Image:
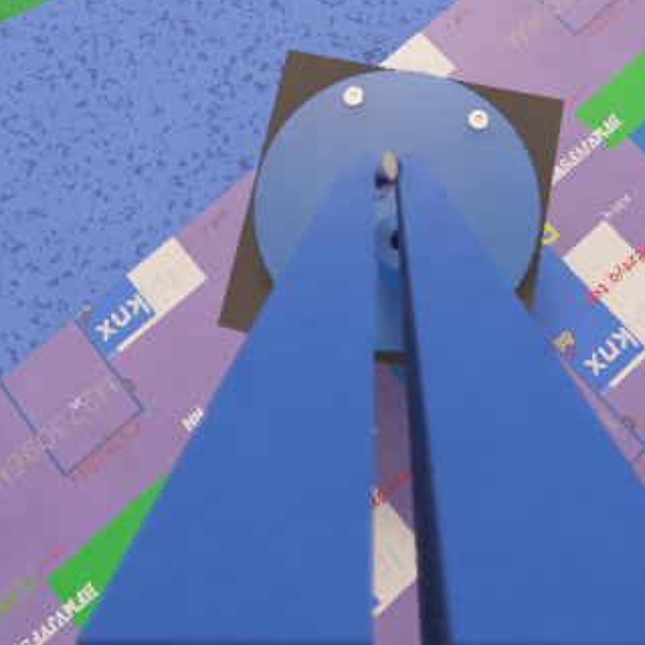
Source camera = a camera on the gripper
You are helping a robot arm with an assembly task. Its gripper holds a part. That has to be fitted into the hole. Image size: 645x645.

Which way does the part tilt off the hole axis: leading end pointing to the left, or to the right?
left

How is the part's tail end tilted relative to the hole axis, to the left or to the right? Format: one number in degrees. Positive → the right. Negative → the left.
3

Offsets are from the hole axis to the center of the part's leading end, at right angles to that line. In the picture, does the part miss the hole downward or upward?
It misses upward in the picture.

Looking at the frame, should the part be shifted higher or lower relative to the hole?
Lower

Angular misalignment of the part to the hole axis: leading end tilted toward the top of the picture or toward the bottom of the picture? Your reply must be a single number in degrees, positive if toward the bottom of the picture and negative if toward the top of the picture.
-9

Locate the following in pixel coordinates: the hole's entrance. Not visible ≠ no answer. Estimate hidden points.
(401, 240)

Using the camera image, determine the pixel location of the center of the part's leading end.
(378, 192)

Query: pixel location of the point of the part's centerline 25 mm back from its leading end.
(381, 185)

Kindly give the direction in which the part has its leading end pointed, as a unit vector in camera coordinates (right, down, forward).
[-0.01, 0.11, 0.99]

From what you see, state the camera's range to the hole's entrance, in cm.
19.8 cm

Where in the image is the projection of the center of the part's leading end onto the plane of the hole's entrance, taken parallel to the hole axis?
(379, 201)

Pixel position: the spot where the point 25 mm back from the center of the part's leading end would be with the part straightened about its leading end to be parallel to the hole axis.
(375, 166)

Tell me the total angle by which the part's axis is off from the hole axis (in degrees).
10°
